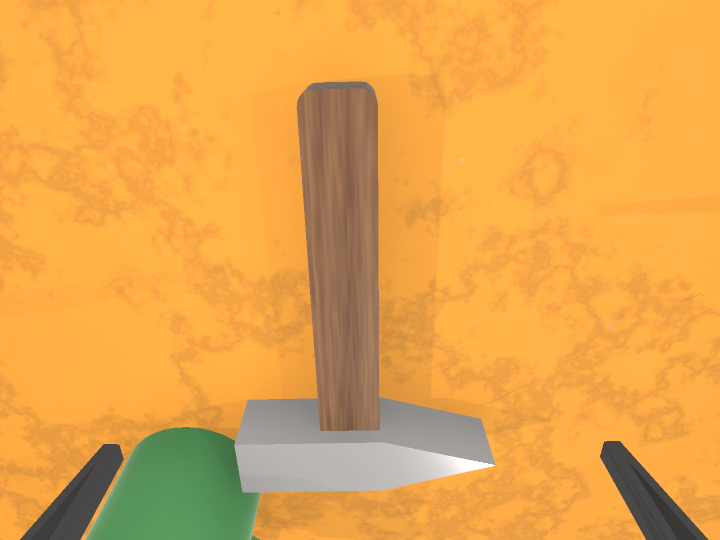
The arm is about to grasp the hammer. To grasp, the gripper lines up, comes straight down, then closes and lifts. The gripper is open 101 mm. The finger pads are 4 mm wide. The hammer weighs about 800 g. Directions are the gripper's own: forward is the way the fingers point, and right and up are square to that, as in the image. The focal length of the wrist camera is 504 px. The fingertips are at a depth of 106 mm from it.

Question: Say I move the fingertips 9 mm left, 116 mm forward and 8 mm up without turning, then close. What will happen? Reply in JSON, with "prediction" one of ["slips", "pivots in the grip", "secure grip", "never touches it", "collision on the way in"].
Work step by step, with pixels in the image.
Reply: Open fingertips: [216, 223] and [462, 221]
Their height above the table: 11 mm
Way in: clear.
The fingers overlap it by 12 mm from their tips.
Width at the pads: 27 mm
Once gripped, the pads press on it head-on.
Weight: about 800 g
Center of mass: [342, 432], 110 mm horizontally from the middle of where it's gripped
That's more twist than the pads can resist.
Answer: {"prediction": "pivots in the grip"}

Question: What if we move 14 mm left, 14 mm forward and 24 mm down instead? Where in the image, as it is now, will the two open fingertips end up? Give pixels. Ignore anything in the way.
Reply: [109, 479] and [504, 477]

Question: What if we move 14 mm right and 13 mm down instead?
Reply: [196, 496] and [650, 493]

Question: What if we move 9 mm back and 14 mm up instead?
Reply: [84, 432] and [638, 429]

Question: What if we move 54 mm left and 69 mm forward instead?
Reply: [48, 294] and [350, 292]

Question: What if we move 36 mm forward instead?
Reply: [177, 351] and [544, 349]

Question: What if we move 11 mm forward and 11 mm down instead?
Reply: [151, 448] and [572, 446]

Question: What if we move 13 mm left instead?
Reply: [62, 452] and [542, 449]
